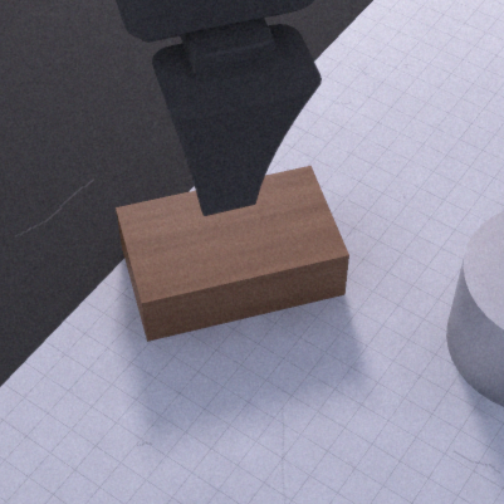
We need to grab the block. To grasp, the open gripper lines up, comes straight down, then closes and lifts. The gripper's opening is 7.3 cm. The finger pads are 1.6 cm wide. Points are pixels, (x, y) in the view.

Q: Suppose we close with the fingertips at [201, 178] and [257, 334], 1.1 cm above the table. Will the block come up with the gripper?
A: Yes.
